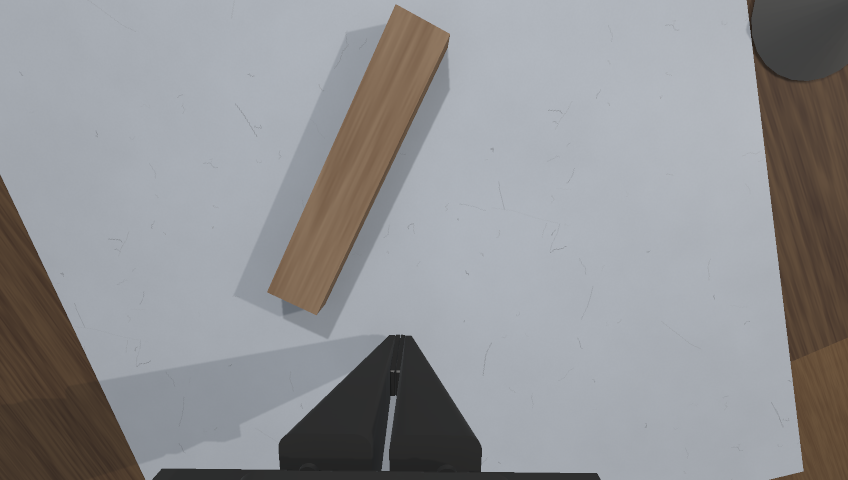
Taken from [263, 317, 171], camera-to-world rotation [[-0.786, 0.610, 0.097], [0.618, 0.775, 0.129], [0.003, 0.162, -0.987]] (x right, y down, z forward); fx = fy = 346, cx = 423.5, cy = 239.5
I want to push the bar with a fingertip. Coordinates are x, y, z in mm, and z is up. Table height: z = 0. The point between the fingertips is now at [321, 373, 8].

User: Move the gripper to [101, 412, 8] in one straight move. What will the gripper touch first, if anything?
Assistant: Nothing

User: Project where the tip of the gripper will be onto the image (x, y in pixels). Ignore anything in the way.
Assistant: [830, 126]
